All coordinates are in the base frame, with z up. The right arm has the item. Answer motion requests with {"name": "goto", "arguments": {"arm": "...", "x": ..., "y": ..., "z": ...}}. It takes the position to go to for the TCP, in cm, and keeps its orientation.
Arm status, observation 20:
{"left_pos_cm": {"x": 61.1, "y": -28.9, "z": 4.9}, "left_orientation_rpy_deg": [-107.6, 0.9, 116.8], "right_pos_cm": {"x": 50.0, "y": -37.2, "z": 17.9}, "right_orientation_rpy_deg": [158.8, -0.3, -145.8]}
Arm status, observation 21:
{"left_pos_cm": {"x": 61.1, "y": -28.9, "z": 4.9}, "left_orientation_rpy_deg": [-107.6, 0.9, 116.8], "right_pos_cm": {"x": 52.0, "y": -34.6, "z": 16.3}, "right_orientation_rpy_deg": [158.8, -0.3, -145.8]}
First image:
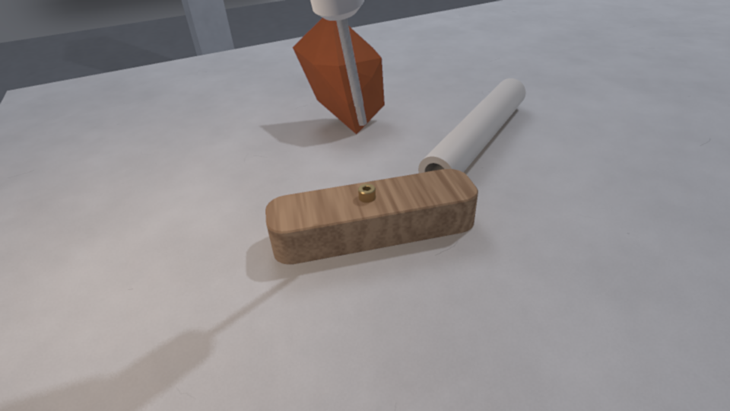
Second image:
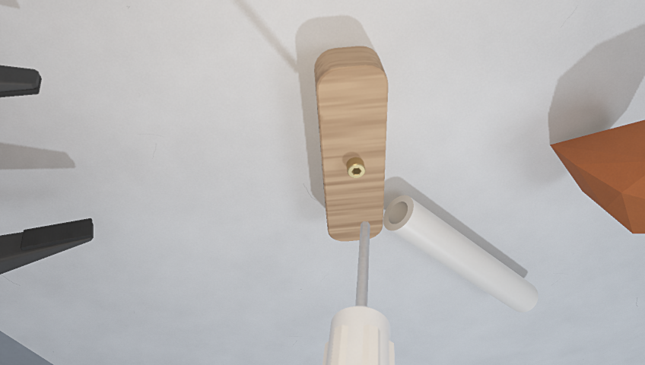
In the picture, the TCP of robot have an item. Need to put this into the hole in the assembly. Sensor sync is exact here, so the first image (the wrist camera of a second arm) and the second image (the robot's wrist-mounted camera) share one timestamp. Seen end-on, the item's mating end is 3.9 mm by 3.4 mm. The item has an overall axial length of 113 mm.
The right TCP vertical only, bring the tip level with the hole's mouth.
{"name": "goto", "arguments": {"arm": "right", "x": 52.0, "y": -34.6, "z": 12.8}}
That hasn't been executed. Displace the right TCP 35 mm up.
{"name": "goto", "arguments": {"arm": "right", "x": 52.0, "y": -34.6, "z": 19.8}}
